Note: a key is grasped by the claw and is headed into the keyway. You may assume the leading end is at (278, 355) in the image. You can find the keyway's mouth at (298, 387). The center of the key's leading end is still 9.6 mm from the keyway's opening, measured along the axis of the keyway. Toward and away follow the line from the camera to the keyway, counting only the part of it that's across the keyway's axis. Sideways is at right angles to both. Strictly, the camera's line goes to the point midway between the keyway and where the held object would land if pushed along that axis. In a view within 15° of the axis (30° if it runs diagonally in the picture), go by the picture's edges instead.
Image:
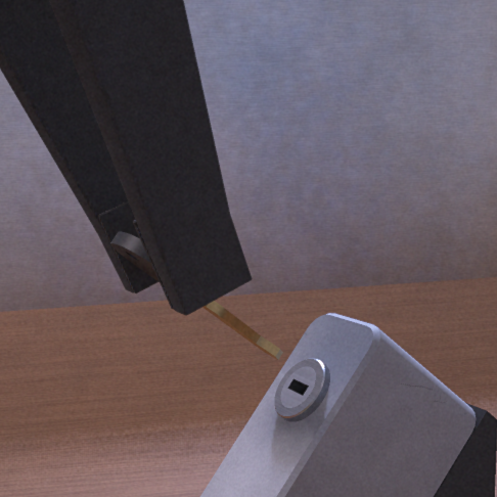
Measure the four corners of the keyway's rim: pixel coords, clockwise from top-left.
(293, 378), (309, 386), (302, 395), (287, 388)
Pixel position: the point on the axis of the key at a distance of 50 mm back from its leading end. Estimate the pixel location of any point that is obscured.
(144, 256)
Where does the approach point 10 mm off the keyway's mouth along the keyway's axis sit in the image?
(274, 370)
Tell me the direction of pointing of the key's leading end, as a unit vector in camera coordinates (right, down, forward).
[0.68, 0.49, 0.54]
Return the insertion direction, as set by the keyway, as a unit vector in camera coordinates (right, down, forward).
[0.68, 0.49, 0.54]
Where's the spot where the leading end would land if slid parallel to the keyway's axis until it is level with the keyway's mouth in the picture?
(300, 371)
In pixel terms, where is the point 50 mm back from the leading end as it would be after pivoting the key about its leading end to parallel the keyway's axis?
(144, 256)
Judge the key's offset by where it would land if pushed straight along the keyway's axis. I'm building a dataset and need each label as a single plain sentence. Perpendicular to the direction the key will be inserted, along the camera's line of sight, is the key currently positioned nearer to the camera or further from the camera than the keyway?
It is positioned further from the camera.
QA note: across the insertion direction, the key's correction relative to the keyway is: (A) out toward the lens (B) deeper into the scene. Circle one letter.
A
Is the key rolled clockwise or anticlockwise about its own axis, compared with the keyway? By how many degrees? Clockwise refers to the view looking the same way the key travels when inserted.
0 degrees
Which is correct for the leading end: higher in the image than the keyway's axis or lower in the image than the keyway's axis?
higher
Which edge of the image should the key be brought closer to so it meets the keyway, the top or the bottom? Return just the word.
bottom
